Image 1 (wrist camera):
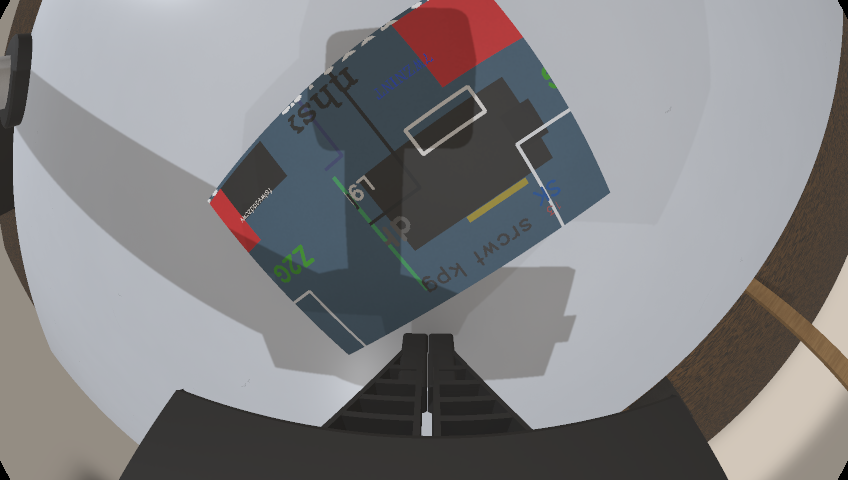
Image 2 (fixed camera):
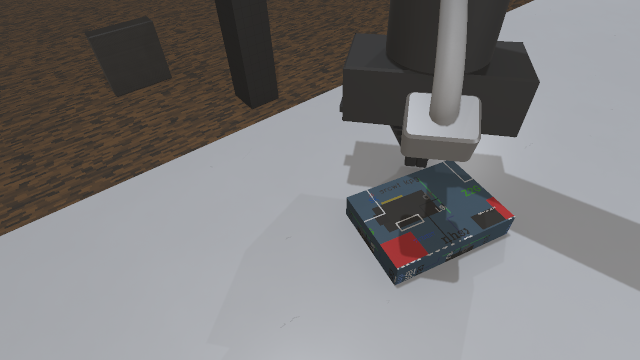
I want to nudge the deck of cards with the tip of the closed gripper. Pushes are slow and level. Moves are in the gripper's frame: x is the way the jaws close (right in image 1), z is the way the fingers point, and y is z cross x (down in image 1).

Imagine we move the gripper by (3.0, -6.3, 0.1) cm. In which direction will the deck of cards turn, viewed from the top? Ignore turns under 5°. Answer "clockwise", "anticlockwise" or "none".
anticlockwise

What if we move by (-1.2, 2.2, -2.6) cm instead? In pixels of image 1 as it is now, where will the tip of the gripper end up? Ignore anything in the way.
(395, 432)

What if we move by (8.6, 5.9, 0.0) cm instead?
(581, 412)

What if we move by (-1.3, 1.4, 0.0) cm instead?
(396, 370)

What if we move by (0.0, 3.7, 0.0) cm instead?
(427, 403)

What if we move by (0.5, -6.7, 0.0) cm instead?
(448, 170)
